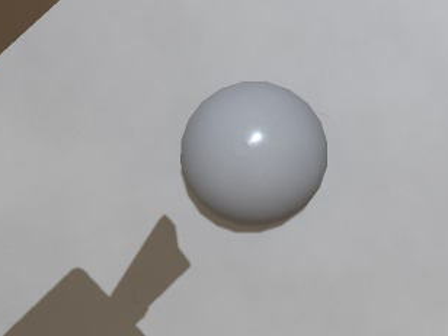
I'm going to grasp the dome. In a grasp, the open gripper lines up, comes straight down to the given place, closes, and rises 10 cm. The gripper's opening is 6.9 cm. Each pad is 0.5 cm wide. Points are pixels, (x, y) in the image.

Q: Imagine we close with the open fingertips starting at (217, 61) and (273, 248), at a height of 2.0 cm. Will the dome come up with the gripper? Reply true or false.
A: false
